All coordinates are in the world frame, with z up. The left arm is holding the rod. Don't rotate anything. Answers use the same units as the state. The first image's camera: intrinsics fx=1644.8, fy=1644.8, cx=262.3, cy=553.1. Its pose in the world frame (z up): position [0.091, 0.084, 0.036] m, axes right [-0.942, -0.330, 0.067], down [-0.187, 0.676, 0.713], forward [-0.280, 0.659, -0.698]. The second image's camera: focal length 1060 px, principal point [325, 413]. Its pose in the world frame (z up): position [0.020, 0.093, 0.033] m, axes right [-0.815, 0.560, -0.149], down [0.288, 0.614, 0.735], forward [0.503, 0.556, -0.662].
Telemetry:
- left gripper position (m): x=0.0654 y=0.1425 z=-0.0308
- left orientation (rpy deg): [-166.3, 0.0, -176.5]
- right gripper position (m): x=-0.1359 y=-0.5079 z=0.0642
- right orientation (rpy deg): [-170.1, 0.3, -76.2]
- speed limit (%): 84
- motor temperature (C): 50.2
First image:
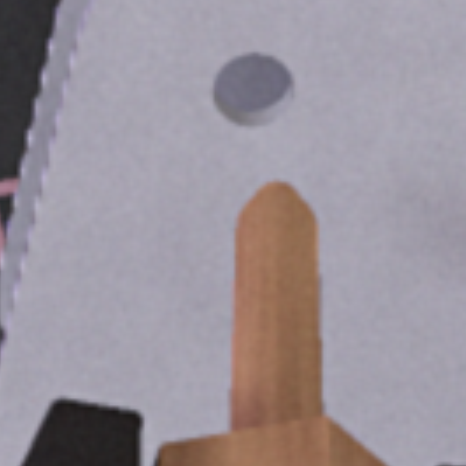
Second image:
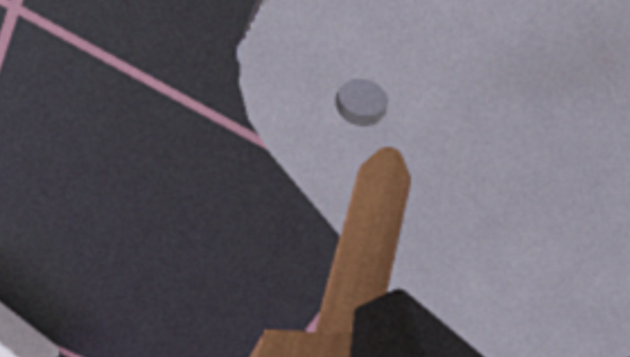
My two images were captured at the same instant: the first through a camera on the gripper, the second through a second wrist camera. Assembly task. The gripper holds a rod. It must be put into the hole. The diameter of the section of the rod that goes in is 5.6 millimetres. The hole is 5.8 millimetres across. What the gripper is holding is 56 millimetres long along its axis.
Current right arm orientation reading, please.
[-170.1, 0.3, -76.2]

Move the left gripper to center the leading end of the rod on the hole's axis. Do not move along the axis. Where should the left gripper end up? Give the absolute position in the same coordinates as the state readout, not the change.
x=0.0678 y=0.1391 z=-0.0308
